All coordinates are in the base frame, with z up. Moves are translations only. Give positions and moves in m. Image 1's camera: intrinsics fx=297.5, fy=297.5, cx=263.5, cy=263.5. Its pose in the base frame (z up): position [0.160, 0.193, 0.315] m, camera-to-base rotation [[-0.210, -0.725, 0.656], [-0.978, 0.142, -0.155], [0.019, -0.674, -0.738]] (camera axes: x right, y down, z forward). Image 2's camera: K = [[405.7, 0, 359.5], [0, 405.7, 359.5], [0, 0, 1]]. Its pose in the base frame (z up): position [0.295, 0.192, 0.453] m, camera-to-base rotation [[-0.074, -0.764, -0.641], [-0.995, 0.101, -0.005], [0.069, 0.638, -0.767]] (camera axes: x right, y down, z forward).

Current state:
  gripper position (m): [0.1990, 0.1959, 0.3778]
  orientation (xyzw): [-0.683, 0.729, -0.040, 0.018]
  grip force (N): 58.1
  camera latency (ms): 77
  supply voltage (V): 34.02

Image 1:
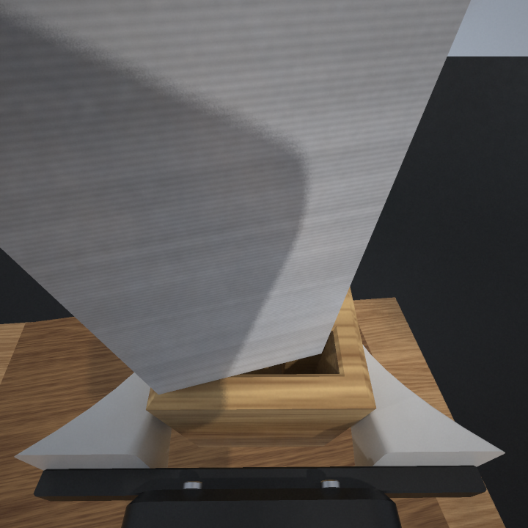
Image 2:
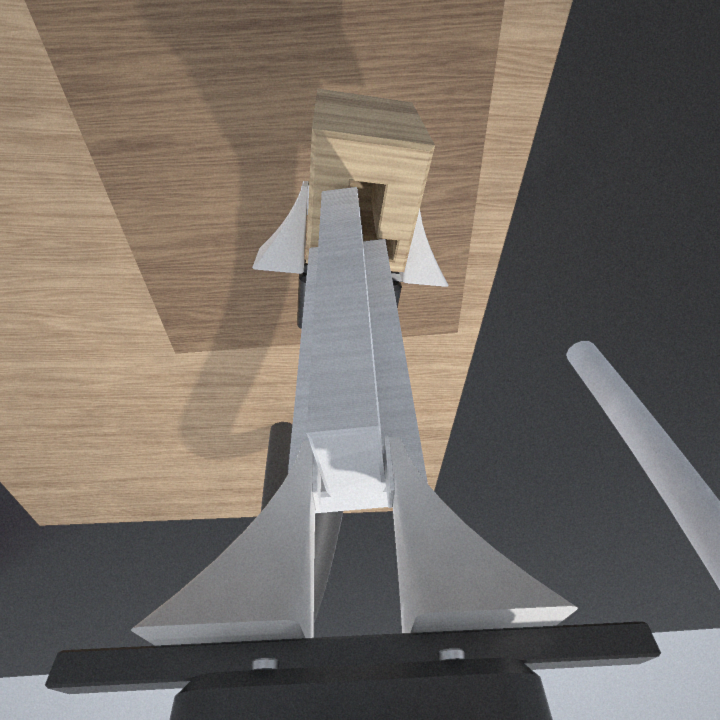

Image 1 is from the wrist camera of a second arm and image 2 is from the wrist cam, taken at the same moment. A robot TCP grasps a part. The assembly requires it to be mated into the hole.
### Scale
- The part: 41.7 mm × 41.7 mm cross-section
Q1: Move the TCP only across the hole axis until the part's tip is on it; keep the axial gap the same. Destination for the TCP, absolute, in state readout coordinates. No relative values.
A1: [0.1992, 0.1862, 0.3781]
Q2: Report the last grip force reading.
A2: 58.1 N
